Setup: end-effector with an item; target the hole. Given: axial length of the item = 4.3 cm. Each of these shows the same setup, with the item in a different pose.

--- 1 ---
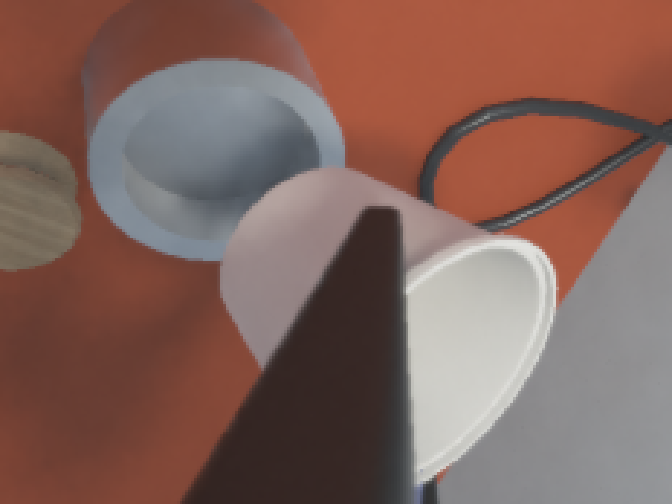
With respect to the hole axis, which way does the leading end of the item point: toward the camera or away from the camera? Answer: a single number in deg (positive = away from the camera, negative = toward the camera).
+1

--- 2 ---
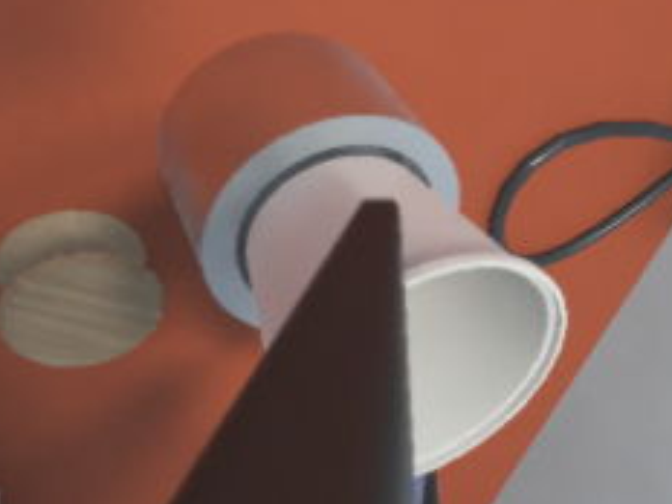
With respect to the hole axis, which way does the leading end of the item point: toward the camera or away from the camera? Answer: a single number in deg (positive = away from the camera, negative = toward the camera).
0

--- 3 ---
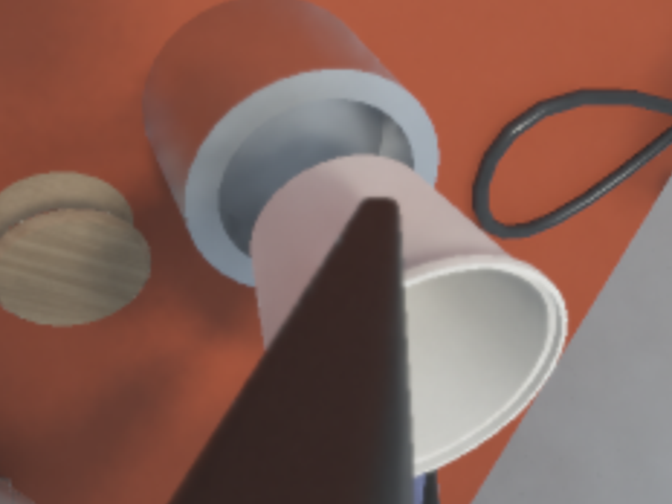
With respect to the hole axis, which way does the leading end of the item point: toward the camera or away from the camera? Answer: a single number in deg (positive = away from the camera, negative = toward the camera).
+1

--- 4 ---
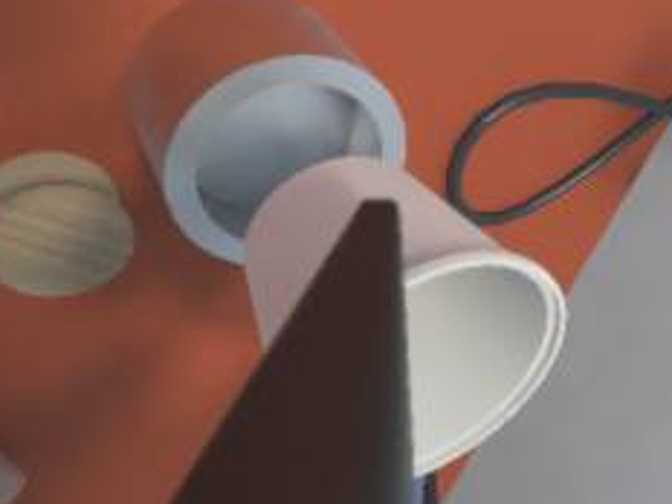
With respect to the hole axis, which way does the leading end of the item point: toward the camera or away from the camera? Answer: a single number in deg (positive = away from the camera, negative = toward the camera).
0

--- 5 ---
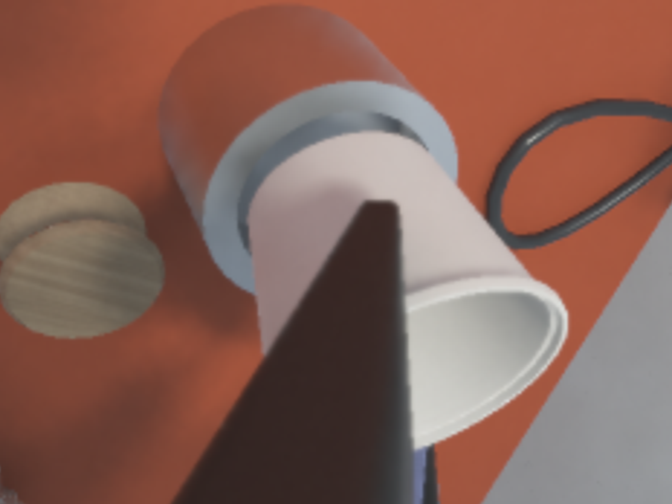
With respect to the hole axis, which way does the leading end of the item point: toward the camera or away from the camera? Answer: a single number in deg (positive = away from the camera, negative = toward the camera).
-8

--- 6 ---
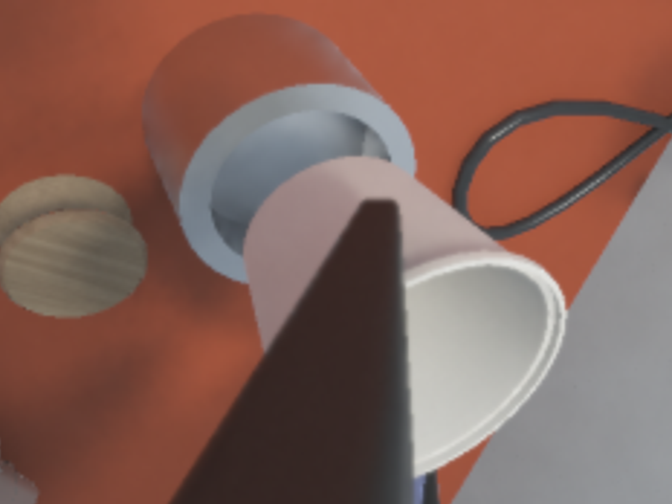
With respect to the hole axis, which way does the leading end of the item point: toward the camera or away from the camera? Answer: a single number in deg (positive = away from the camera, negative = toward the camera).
0
